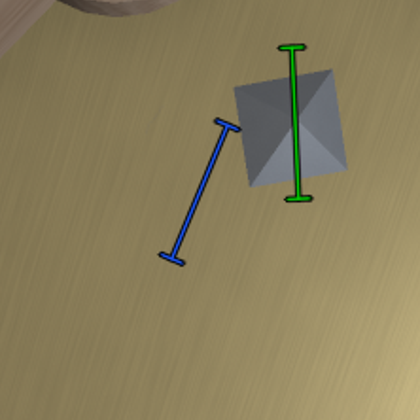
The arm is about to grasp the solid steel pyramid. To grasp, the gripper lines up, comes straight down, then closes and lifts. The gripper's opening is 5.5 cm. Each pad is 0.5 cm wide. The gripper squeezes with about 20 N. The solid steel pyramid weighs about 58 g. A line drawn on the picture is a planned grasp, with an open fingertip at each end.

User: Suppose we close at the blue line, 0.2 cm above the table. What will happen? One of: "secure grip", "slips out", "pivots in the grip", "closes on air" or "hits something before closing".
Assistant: closes on air
